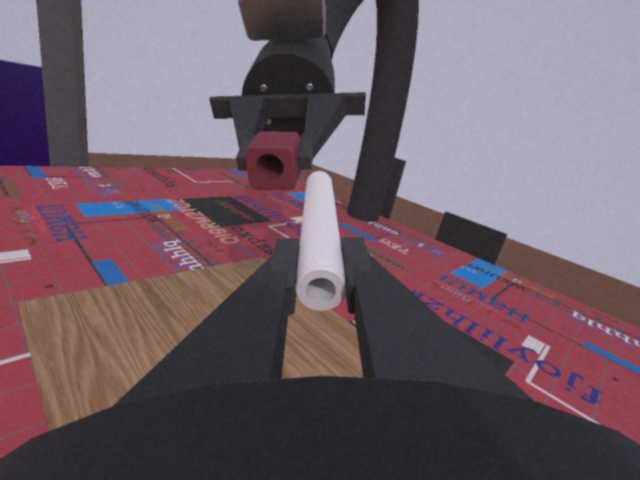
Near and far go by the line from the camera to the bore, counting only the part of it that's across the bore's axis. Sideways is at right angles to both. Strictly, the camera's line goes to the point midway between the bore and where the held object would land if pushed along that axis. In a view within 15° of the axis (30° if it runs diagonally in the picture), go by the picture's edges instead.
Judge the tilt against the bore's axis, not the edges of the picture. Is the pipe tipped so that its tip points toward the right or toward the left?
Its tip points toward the left.
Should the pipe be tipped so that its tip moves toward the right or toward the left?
Its tip should move toward the right.
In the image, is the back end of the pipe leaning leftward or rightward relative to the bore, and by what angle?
Rightward, 2°
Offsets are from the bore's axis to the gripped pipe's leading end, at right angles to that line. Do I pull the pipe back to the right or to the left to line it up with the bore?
left
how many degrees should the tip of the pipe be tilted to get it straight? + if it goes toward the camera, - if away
+12°
